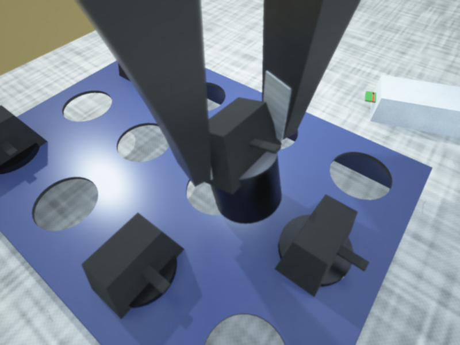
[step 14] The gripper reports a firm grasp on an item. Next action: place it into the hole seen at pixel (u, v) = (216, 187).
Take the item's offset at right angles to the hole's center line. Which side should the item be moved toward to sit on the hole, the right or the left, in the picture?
left
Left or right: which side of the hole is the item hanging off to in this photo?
right
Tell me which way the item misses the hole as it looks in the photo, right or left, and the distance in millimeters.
Right, 14.2 millimeters
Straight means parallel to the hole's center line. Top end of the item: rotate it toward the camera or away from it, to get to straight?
Toward
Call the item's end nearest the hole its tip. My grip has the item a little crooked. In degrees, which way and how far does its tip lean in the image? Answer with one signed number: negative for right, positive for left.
-9°
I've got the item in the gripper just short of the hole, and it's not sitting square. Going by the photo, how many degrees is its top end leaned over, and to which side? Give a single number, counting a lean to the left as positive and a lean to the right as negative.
9°
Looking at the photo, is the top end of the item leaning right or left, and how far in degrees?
Left, 9°
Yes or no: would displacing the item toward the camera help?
No
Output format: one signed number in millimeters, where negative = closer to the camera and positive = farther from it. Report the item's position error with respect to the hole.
-9.3
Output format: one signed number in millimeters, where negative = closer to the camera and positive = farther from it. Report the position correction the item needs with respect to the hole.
9.3
